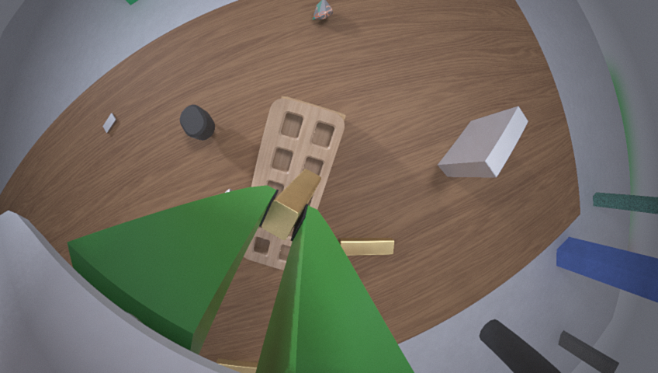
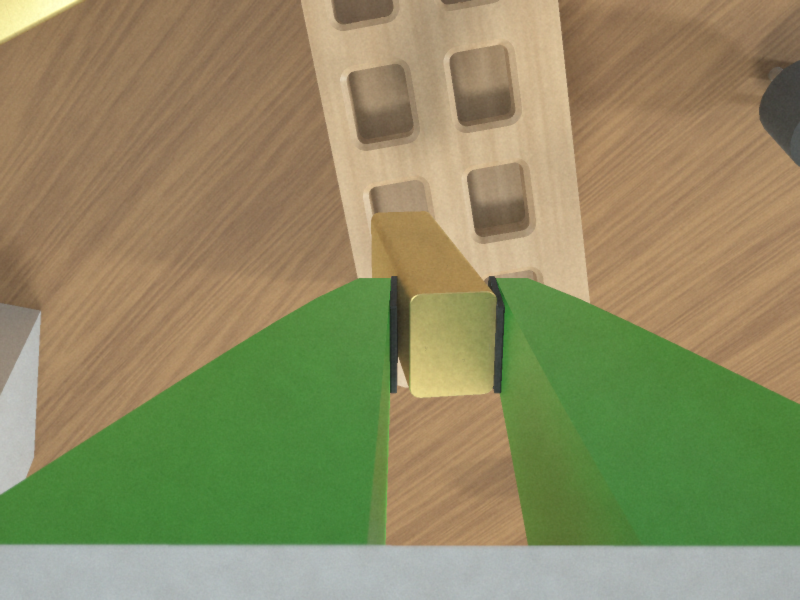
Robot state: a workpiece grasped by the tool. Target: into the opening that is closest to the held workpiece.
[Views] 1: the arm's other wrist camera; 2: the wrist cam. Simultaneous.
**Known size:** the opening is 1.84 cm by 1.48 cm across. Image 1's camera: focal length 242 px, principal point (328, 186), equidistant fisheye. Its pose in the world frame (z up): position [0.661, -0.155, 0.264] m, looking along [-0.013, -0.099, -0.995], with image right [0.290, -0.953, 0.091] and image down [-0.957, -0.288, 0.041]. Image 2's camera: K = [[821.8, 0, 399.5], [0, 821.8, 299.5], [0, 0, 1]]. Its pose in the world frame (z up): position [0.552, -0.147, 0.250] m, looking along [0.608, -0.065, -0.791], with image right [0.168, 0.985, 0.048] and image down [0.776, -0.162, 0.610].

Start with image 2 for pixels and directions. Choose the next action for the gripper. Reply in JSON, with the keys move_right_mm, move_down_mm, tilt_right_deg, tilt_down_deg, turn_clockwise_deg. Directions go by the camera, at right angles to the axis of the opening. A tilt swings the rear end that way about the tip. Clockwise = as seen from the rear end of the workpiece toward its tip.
{"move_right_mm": -0.3, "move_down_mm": 0.9, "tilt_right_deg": -8, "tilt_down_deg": 2, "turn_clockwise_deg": -10}
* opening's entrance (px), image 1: (312, 169)
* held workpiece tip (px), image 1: (308, 183)
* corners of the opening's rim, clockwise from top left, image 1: (306, 156), (324, 162), (317, 182), (300, 177)
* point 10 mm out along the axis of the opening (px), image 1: (311, 173)
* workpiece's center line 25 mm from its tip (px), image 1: (298, 195)
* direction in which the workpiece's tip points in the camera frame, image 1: [0.14, -0.30, 0.94]
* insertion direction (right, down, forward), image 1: [0.00, -0.34, 0.94]
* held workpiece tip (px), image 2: (401, 249)
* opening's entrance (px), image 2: (401, 218)
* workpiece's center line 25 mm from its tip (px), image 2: (418, 280)
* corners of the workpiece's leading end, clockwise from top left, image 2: (370, 212), (431, 210), (431, 284), (371, 287)
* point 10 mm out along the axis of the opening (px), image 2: (400, 228)
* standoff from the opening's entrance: 32.1 mm
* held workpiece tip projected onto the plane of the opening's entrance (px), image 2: (402, 215)
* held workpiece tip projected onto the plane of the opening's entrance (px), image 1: (311, 170)
